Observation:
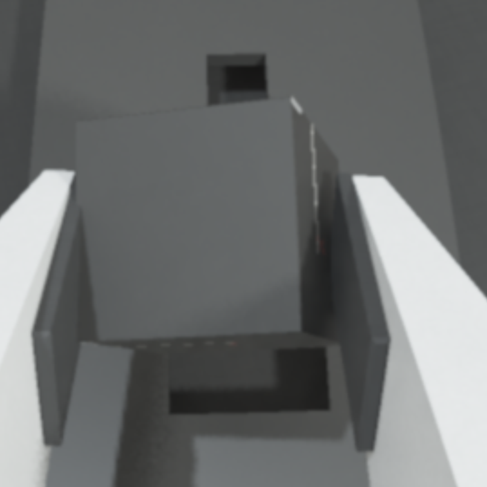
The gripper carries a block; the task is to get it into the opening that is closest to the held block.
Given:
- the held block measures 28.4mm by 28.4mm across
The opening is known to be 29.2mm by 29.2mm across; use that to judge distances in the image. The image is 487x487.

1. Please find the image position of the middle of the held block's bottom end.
(252, 258)
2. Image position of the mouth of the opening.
(247, 337)
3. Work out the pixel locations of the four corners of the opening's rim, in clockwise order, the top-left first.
(168, 268), (320, 264), (330, 410), (168, 414)
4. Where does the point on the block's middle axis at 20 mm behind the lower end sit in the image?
(216, 239)
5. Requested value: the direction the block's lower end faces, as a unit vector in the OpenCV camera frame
[0.28, 0.20, 0.94]
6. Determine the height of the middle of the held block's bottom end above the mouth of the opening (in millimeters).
34.0
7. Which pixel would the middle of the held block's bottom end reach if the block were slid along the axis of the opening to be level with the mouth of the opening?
(247, 337)
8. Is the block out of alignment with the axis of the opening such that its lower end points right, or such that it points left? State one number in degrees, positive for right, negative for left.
+15
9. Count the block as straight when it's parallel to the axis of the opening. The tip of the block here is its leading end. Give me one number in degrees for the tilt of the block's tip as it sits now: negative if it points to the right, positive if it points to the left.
-15°
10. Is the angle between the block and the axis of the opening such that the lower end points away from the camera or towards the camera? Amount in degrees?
19° away
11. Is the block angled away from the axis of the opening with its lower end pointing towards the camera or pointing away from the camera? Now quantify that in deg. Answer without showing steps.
19° away
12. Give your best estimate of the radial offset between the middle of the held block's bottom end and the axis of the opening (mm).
0.1
